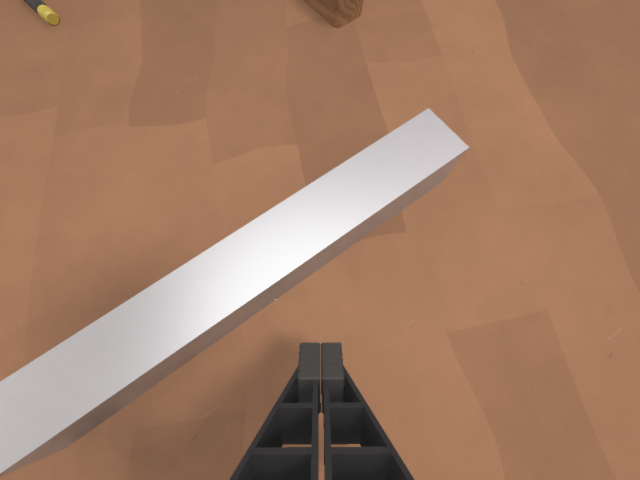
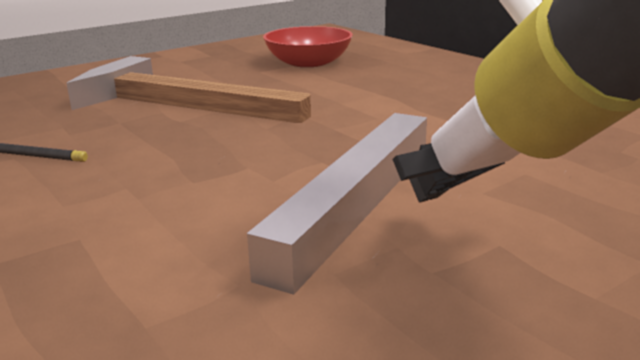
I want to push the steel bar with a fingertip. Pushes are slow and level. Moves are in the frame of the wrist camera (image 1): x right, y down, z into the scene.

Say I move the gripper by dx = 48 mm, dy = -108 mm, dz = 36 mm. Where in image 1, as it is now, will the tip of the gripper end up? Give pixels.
[416, 113]

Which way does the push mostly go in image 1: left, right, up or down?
up

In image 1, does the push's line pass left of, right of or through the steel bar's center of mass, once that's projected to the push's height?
Right of it

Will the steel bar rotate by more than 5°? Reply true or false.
true

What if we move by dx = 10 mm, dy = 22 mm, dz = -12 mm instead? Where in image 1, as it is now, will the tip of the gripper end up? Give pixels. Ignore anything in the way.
[349, 440]

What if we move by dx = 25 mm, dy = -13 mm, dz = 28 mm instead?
[373, 308]

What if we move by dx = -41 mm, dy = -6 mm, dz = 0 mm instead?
[211, 342]

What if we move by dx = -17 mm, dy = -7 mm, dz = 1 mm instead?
[275, 340]
